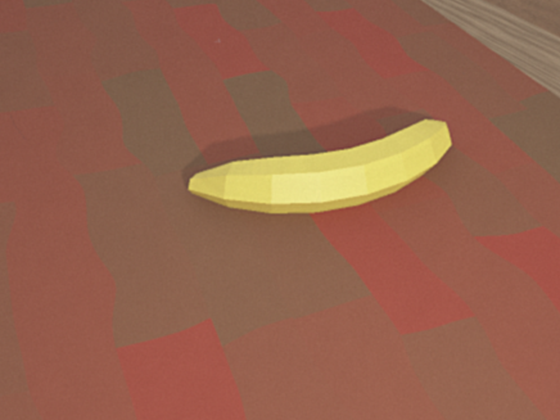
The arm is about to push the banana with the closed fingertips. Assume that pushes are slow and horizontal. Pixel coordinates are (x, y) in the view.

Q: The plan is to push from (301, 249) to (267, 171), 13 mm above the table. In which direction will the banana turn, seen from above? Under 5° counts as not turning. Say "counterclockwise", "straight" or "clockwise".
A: clockwise

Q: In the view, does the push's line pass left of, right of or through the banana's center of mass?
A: Left of it

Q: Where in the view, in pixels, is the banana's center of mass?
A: (347, 169)
